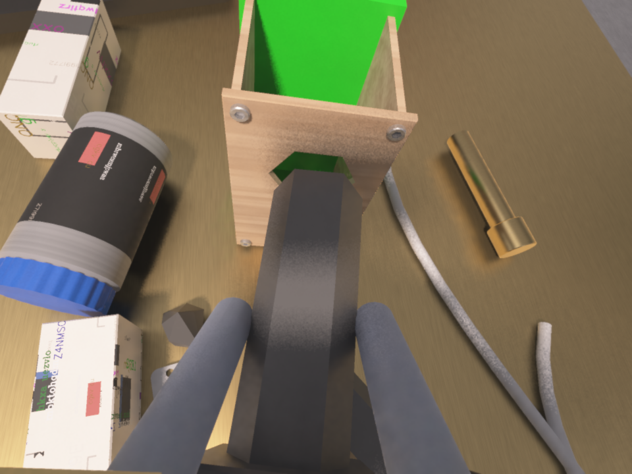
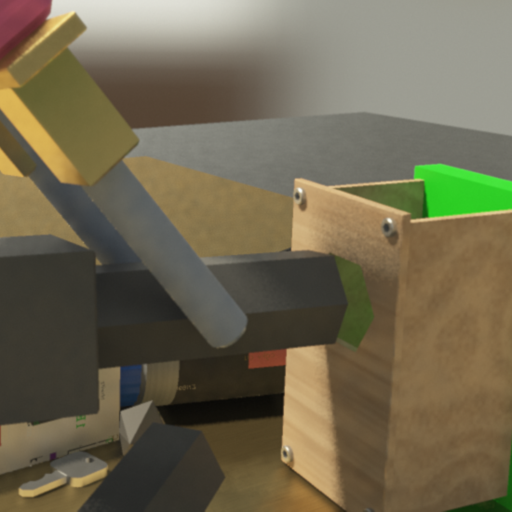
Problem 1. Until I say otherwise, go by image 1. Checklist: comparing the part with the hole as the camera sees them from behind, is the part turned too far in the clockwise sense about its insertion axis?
No
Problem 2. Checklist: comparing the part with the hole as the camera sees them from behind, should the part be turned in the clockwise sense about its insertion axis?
Yes
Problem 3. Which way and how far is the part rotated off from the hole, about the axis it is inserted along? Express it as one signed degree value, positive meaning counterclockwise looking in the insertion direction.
+8°
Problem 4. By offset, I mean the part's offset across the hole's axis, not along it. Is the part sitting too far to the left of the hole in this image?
No
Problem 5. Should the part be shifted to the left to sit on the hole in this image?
Yes
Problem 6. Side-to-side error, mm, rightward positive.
2.4 mm
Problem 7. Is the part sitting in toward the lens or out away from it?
in
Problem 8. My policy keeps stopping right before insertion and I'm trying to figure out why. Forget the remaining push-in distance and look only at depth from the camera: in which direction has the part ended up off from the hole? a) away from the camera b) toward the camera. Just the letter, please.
b
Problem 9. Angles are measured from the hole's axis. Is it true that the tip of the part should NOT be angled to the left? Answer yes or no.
no
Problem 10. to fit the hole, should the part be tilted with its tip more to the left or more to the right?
left
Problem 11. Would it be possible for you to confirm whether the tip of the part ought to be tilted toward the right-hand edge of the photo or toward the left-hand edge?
It ought to be tilted toward the left-hand edge.
